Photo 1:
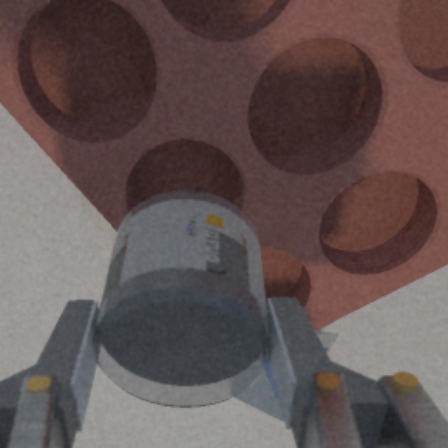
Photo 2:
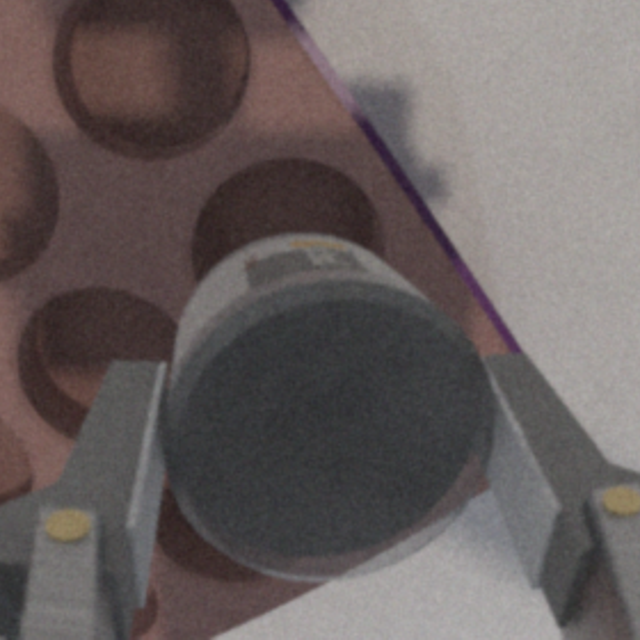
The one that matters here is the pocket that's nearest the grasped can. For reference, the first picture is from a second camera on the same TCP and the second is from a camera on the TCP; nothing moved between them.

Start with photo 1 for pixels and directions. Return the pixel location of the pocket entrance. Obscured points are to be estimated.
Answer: (184, 200)
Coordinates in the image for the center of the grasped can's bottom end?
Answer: (187, 249)
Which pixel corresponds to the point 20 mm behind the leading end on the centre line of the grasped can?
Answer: (184, 293)
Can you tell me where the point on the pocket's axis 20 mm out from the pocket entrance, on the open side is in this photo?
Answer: (185, 225)
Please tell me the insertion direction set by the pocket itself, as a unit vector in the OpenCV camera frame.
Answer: [0.00, -0.61, 0.79]
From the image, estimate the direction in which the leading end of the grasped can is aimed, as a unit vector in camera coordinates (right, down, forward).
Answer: [0.05, -0.70, 0.71]
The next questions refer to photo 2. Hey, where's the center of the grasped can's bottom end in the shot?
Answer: (298, 350)
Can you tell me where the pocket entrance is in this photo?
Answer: (288, 255)
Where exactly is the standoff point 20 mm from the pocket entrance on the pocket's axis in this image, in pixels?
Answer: (293, 282)
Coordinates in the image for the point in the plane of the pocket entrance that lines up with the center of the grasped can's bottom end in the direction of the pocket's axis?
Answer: (287, 273)
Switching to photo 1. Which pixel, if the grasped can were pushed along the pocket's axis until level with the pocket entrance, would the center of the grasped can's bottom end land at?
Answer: (185, 189)
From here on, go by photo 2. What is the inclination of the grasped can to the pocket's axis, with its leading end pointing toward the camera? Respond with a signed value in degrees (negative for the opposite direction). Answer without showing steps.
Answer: -6
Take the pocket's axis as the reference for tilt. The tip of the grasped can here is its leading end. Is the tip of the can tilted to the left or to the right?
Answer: The tip is tilted to the left.
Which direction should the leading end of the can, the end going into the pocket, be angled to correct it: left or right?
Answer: right
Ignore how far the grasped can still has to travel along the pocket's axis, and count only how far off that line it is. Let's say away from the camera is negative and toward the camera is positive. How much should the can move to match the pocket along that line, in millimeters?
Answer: +4.5 mm
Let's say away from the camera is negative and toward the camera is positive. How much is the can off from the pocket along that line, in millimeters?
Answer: -4.5 mm
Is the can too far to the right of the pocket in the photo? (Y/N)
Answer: N
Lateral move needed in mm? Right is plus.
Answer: 0.9 mm
